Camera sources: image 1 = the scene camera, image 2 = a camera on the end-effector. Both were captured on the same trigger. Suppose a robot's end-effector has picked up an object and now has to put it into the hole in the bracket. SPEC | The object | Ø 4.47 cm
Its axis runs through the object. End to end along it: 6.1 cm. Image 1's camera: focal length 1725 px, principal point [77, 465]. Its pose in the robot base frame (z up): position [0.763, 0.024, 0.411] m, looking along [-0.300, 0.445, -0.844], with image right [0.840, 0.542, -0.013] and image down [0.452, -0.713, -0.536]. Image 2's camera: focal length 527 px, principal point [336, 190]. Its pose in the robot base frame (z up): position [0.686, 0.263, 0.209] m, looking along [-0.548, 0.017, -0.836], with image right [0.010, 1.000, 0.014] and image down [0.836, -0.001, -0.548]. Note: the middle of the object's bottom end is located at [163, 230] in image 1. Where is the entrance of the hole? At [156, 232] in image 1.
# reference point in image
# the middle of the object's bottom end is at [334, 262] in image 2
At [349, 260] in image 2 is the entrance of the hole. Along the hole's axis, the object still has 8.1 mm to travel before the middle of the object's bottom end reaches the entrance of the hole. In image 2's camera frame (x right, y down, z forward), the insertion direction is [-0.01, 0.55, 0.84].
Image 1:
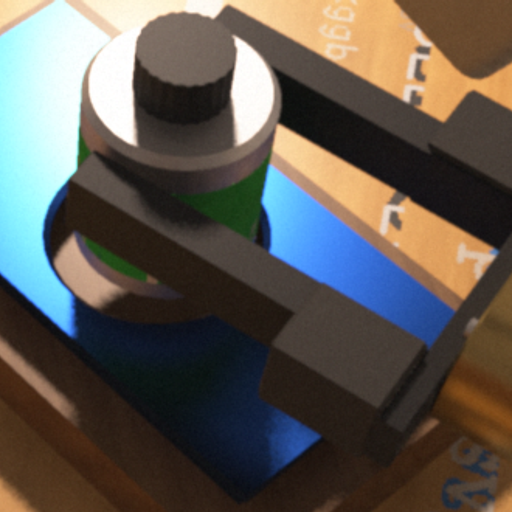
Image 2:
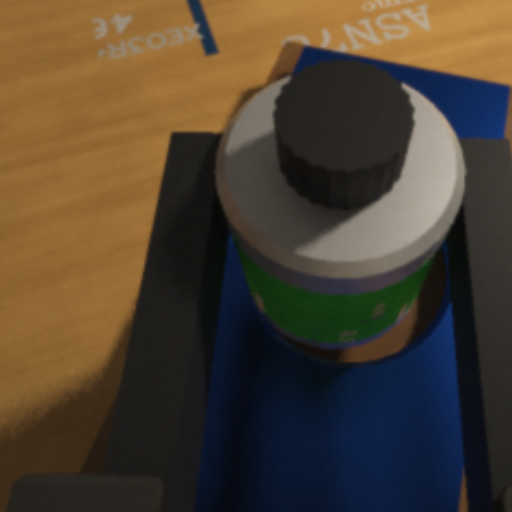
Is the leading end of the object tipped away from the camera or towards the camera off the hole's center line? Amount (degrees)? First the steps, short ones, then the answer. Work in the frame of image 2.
Leading end at [334, 262]
50 mm back along its center line: [341, 152]
If it were straight, that would be at [336, 141]
The difference has a component of 10.8 px towards the camera
At about 4.47 px/mm, that's 10.8 / 4.47 = 2.4 mm
Its tail end leans asin(2.4 / 50) = 3° that way, so its leading end points away from the camera
Answer: away, 3°
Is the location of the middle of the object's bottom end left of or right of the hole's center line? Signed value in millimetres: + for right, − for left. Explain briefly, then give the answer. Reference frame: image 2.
Leading end at [334, 262], hole at [349, 260]
Gap along the axis ≈ 8.1 mm
Pushed straight in, it lands at [333, 275]
Its miss has a component of 15.3 px left
Scale that way ≈ 3.67 px/mm
Offset = 15.3 / 3.67 = 4.2 mm
Answer: -4.2
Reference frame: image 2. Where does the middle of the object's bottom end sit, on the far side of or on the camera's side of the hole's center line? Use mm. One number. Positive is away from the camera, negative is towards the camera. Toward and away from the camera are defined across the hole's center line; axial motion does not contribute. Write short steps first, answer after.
Image 2: leading end at [334, 262], hole at [349, 260]
Image 1: leading end at [163, 230], hole at [156, 232]
Let g be the gap along the axis, d the offset away from image 2's camera, and s the offset to the right in image 2
s ≈ -4.2 mm
In image 2 it looks -0.9 mm out along the axis: 0.43 g + 0.9 d + 0.03 s = -0.9
In image 1 it looks 0.6 mm out along the axis: 0.64 g + 0.42 d + 0.64 s = 0.6
Solving: g = 8.3 mm, d = -4.8 mm
Answer: -4.8
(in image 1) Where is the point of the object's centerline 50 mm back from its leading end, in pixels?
[181, 85]
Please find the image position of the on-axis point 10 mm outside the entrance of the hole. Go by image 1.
[157, 206]
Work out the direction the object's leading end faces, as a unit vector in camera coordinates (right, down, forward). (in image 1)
[-0.04, 0.52, 0.85]
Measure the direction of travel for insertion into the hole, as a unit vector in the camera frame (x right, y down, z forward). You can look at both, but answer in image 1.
[0.01, 0.54, 0.84]
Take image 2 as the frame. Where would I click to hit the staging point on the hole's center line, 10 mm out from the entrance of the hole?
[351, 243]
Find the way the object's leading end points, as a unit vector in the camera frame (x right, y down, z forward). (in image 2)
[-0.03, 0.51, 0.86]
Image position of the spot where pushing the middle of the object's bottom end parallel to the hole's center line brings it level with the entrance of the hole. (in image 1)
[162, 251]
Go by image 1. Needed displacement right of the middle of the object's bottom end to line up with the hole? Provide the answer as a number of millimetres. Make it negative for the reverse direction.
-1.7
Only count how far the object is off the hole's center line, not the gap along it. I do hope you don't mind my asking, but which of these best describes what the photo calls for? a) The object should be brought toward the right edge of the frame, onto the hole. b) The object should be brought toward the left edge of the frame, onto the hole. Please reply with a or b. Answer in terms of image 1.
b
